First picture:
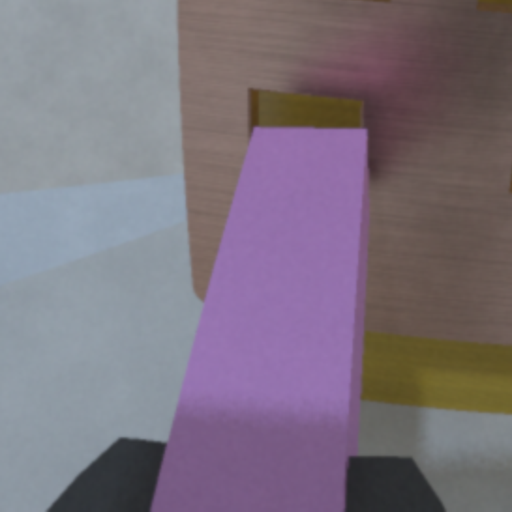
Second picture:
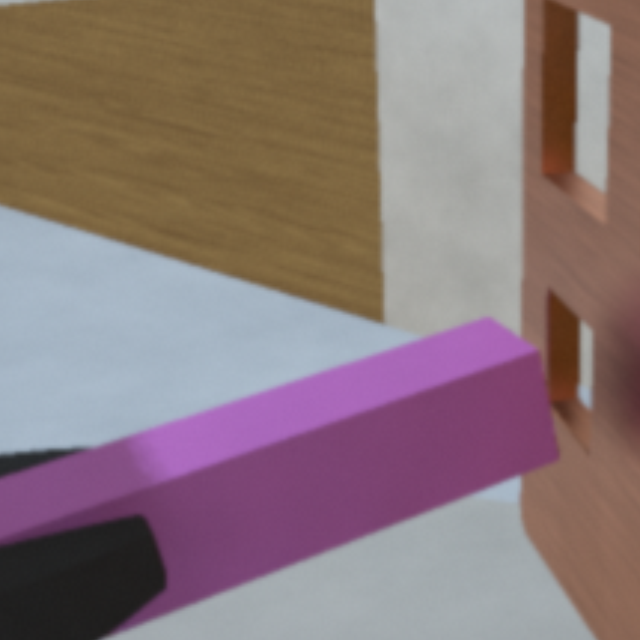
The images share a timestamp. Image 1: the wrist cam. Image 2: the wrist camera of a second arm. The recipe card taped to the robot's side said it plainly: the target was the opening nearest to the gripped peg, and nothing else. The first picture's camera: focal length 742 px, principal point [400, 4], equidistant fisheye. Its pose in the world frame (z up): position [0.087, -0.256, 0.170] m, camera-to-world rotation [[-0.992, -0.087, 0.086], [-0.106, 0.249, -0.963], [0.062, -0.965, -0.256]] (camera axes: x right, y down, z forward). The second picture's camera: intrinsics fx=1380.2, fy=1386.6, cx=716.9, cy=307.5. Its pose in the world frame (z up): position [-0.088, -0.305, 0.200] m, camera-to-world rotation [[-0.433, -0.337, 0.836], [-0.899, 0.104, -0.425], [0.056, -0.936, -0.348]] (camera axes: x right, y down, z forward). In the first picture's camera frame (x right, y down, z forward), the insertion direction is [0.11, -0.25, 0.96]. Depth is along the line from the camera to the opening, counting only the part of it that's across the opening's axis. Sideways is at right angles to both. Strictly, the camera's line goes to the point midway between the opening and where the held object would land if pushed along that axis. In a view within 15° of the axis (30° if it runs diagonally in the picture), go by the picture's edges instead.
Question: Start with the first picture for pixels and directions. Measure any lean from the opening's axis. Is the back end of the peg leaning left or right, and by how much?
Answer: Right, 10°
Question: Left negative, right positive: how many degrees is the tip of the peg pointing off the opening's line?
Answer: -10°
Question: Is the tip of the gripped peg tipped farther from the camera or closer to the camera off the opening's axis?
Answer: closer
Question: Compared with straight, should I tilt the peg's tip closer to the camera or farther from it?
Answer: Farther from the camera.
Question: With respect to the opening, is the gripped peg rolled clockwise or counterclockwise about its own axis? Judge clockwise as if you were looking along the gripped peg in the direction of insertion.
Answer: counterclockwise
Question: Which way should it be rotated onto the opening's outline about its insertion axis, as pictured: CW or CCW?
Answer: CW
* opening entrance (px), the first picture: [303, 147]
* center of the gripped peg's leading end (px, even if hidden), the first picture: [313, 171]
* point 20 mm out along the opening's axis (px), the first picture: [276, 198]
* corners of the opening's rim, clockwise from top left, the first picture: [249, 89], [361, 102], [356, 202], [250, 188]
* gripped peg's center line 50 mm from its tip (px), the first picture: [278, 402]
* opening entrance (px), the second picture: [567, 369]
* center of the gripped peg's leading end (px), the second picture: [525, 386]
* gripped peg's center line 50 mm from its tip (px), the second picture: [220, 496]
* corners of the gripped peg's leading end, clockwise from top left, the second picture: [492, 318], [540, 350], [559, 456], [512, 418]
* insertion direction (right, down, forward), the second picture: [0.90, -0.10, 0.42]
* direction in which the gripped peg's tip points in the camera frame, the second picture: [0.84, -0.30, 0.45]
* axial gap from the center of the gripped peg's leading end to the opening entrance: 8.8 mm
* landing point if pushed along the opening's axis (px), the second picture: [575, 379]
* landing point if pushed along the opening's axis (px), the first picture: [323, 150]
